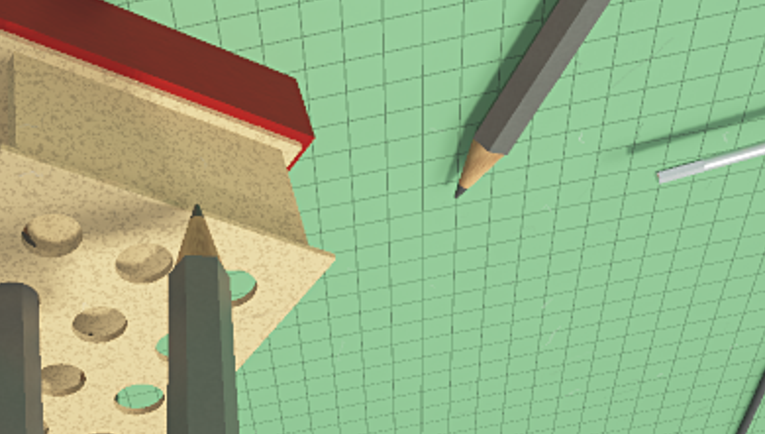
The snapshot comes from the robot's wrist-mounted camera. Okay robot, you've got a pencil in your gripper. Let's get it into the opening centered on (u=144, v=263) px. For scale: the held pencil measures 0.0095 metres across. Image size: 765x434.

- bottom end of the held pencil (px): (196, 206)
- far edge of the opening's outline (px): (147, 283)
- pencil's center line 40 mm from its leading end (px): (202, 391)
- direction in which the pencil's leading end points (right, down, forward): [0.01, -0.67, 0.75]
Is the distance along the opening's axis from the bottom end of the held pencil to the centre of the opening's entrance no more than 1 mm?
yes
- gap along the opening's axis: 0 mm
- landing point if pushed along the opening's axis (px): (196, 205)
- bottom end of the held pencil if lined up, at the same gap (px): (144, 264)
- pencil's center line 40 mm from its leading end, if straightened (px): (234, 404)
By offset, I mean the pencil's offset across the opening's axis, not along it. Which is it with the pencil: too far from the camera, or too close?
Too close to the camera, 12 mm.
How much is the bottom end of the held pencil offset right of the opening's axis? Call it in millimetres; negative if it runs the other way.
10
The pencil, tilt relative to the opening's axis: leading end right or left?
right
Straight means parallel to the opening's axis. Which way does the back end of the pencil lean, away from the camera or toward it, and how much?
Toward the camera, 5.4 degrees.
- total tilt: 8.1°
